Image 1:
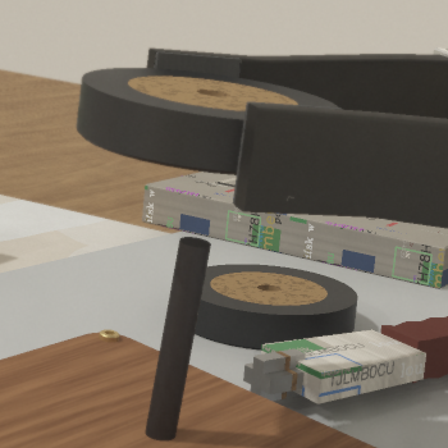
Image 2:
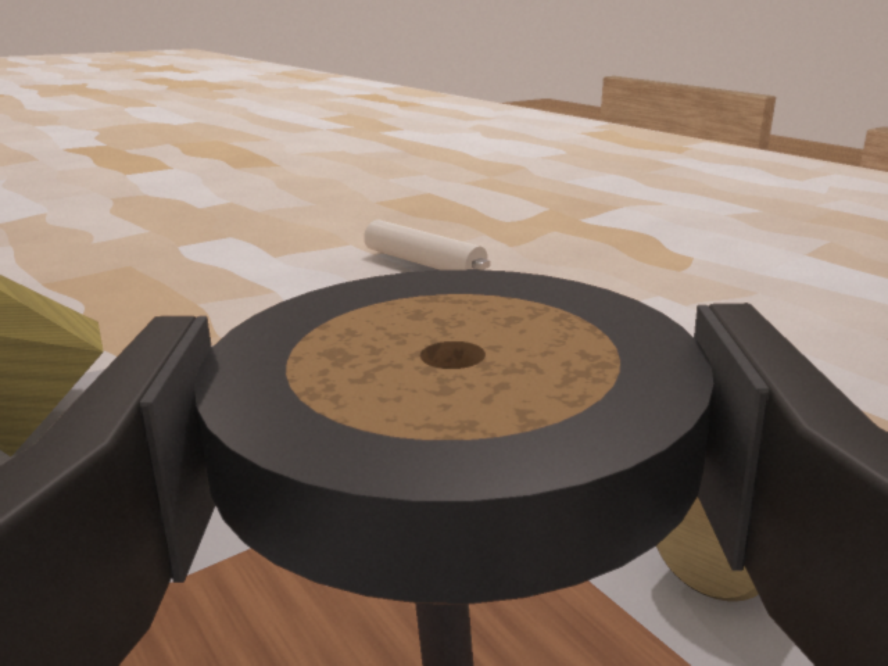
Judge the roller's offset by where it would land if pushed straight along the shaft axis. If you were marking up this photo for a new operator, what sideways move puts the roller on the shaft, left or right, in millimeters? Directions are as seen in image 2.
Left, 3 mm
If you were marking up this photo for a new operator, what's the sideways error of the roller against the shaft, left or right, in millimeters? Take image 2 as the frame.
Right, 3 mm
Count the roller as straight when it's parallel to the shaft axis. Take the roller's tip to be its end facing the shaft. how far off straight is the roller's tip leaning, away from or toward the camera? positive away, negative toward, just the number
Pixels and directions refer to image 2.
-1.6°
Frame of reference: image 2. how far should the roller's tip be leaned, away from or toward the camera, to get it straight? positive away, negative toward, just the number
+1.6°
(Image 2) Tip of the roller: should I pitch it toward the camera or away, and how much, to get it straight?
Away, 1.6°
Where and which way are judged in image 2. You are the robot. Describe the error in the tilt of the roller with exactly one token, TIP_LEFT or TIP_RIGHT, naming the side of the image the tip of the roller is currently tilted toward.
TIP_LEFT
